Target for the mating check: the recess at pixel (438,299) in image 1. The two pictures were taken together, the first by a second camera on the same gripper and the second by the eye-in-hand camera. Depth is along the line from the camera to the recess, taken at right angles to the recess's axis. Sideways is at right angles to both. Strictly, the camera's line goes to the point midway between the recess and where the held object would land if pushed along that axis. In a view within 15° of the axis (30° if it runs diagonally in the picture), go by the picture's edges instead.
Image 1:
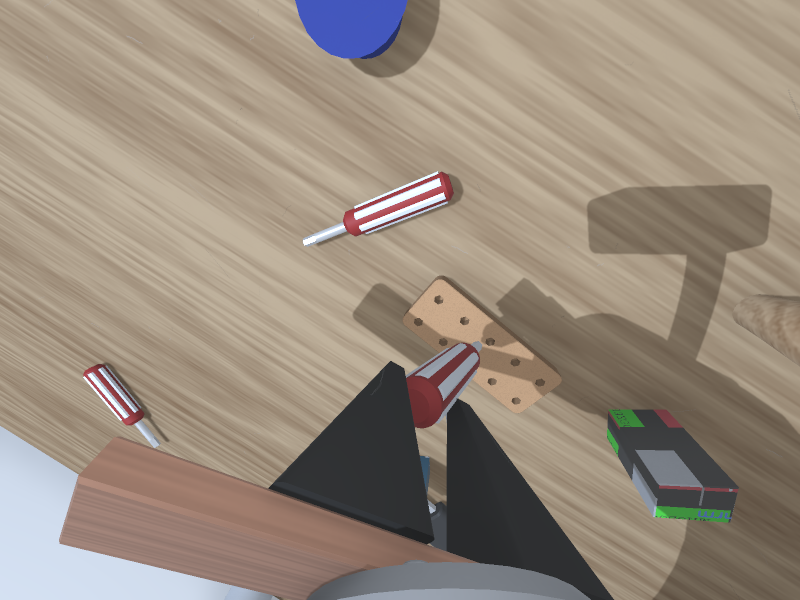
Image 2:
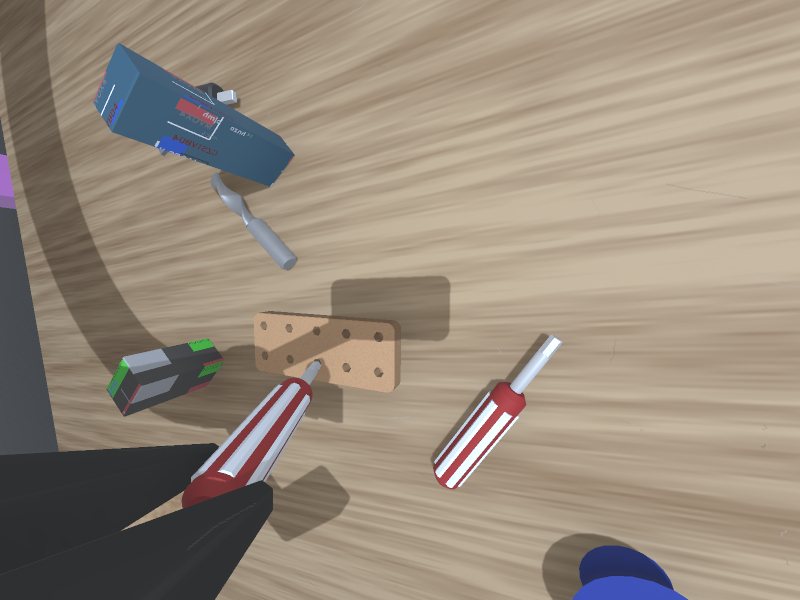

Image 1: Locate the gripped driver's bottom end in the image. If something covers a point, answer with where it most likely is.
(477, 345)
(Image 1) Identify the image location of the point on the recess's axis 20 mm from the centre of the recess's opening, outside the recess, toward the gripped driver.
(436, 310)
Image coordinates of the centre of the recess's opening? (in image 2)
(378, 372)
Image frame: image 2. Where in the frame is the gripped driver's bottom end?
(316, 365)
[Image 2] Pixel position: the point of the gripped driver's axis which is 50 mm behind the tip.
(285, 407)
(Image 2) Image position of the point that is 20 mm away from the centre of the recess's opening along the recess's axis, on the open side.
(362, 384)
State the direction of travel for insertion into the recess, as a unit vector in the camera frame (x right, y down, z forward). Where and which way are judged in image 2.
[0.36, -0.09, 0.93]
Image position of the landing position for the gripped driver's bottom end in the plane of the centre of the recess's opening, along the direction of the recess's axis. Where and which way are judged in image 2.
(328, 360)
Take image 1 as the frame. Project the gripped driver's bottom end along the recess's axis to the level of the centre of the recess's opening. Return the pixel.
(476, 337)
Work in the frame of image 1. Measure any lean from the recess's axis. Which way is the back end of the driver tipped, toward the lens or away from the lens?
Toward the lens
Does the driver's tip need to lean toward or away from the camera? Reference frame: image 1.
It needs to lean toward the camera.
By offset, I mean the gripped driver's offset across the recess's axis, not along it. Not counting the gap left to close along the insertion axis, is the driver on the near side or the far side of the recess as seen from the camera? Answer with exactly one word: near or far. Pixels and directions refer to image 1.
far
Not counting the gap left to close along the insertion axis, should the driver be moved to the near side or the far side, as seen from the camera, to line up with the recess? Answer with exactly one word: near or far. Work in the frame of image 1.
near
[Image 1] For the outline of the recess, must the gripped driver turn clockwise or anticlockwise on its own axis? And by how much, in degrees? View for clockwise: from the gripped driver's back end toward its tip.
0°
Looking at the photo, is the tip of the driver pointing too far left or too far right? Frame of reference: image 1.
It's pointing too far right.
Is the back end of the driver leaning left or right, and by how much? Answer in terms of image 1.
Left, 14°
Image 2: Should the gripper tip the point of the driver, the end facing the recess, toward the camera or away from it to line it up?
Toward the camera
